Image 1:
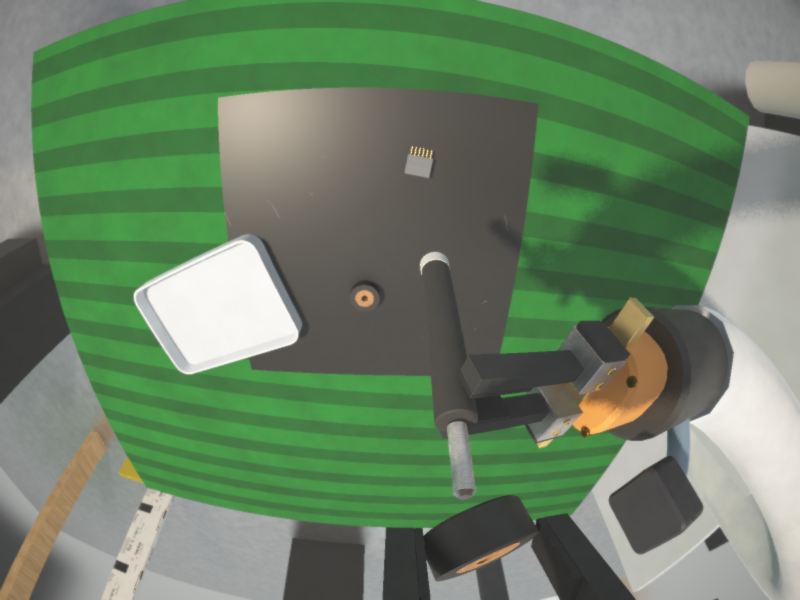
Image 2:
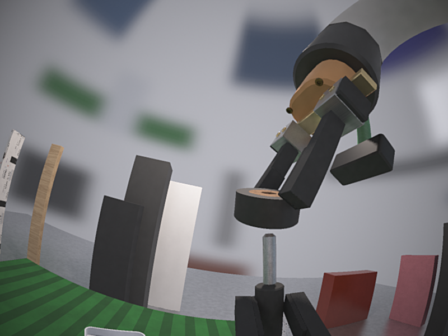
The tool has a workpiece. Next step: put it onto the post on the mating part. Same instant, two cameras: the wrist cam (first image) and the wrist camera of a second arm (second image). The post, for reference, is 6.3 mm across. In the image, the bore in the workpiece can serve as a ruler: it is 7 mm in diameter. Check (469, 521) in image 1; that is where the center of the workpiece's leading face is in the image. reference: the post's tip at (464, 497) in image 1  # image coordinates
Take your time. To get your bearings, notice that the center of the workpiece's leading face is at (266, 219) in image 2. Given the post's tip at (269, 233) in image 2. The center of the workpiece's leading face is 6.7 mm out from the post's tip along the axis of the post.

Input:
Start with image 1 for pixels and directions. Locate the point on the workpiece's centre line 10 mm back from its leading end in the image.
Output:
(485, 552)
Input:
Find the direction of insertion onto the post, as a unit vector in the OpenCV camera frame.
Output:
[-0.01, -0.62, 0.79]
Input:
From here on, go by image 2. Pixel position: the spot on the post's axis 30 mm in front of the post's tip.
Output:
(266, 170)
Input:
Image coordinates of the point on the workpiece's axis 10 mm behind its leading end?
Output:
(268, 197)
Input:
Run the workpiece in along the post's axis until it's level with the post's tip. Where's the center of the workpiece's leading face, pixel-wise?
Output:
(266, 233)
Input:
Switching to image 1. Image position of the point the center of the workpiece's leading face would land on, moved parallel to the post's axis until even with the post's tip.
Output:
(467, 499)
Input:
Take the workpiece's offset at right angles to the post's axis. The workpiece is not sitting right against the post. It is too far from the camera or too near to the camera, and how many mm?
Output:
Too far from the camera, by 2.1 mm.
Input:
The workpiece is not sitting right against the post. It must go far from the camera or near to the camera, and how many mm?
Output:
Near to the camera, by 2.1 mm.
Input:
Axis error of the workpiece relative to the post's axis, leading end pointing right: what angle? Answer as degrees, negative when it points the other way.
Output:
-18
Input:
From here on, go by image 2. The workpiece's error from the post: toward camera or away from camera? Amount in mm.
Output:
Toward camera, 1.8 mm.
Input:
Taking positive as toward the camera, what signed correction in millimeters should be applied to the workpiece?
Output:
-1.8 mm
